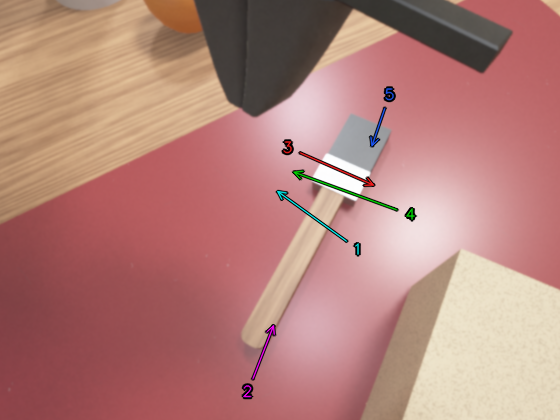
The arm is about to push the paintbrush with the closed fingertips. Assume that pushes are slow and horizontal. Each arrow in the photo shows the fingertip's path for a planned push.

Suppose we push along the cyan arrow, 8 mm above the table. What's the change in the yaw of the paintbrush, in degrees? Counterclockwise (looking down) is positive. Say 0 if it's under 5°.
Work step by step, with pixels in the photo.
The push goes from (346, 241) to (277, 191).
In the photo, it goes mostly left.
The center of mass is at (327, 205).
The push's line passes below the center of mass.
Pushing left, below the center of mass, turns it clockwise.
Answer: -36
